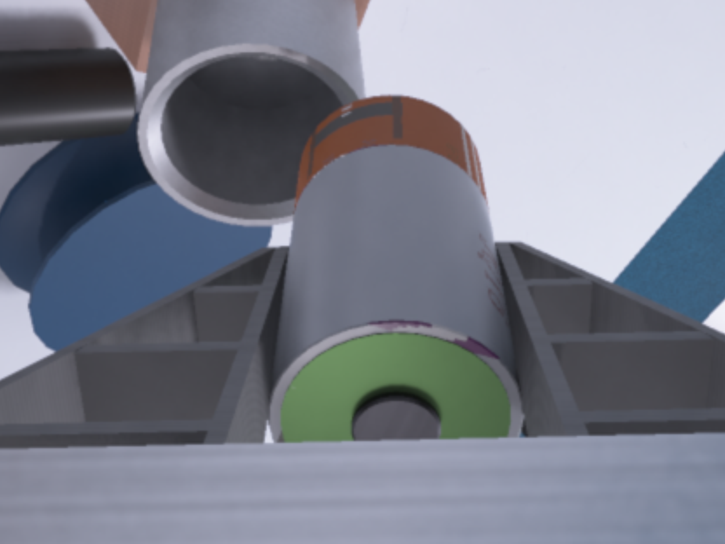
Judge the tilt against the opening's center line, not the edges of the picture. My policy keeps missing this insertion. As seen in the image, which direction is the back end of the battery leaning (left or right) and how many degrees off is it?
Left, 4 degrees
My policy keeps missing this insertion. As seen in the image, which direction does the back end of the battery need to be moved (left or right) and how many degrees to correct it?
Right, 4 degrees
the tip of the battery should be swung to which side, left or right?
left
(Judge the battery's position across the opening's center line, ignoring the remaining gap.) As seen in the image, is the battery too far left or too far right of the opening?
Too far right
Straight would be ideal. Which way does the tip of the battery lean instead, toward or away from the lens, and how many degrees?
Away from the lens, 11°
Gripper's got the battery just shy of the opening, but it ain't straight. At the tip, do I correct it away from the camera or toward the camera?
Toward
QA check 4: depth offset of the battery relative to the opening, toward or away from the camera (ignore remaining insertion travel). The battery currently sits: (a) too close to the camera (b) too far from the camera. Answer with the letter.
a
